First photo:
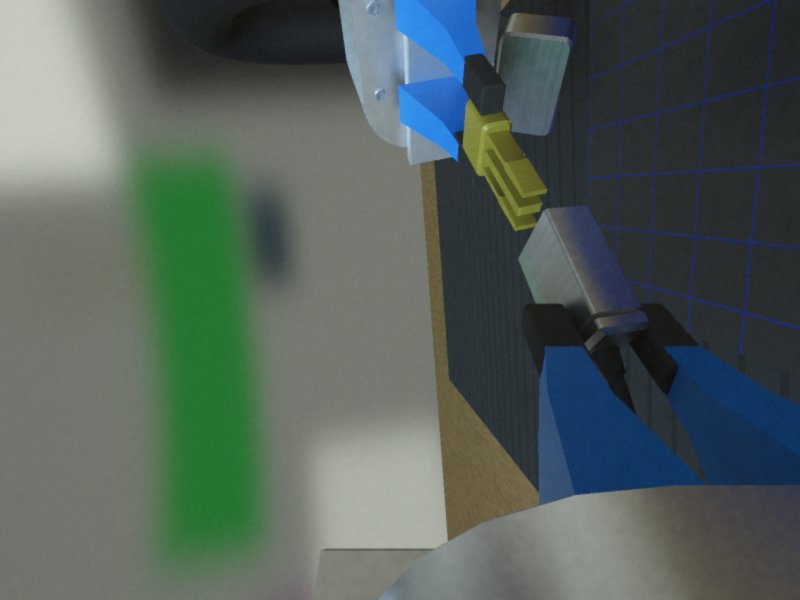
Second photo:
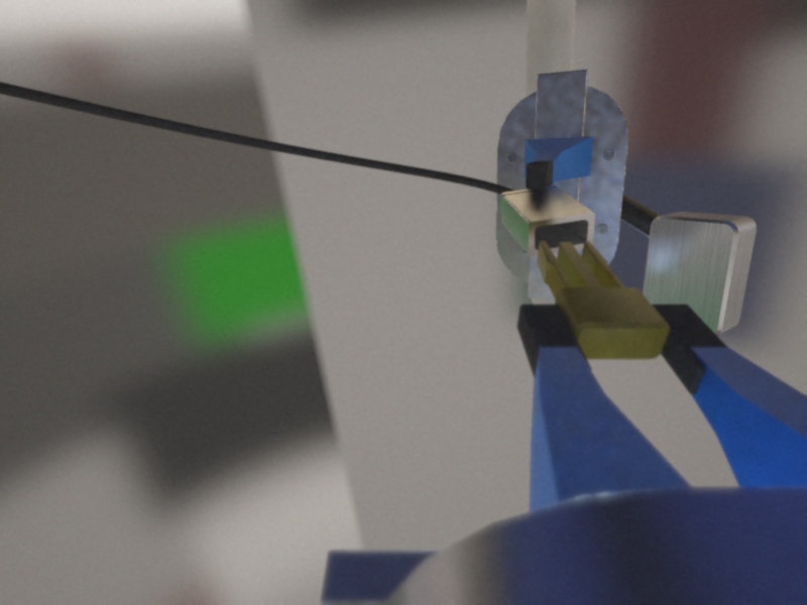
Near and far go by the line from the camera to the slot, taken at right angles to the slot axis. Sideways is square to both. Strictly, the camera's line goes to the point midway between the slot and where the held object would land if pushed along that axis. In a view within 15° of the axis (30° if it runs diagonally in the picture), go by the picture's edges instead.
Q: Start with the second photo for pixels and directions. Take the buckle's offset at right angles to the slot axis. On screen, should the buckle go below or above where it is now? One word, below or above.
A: above
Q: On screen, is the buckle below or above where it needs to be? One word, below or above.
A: below
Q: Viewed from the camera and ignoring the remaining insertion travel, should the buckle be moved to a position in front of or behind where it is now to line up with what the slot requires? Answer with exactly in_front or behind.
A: behind
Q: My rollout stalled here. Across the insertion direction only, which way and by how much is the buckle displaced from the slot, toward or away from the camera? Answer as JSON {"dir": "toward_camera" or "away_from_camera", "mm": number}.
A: {"dir": "toward_camera", "mm": 2.8}
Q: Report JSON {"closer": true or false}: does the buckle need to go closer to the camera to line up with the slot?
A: {"closer": false}
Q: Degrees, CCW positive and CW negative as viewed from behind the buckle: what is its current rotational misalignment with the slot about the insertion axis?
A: -7°
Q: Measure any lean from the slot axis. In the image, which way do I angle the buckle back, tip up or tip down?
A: Tip down
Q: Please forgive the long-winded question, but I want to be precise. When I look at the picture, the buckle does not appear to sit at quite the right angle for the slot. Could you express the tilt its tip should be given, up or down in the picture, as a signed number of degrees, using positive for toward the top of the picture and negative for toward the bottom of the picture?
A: -6°
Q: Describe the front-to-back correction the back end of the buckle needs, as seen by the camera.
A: Leaning away from the camera
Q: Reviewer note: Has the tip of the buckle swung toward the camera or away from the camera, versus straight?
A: The tip has swung 2° away from the camera.
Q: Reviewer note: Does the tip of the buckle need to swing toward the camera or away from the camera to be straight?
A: The tip needs to swing 2° toward the camera.
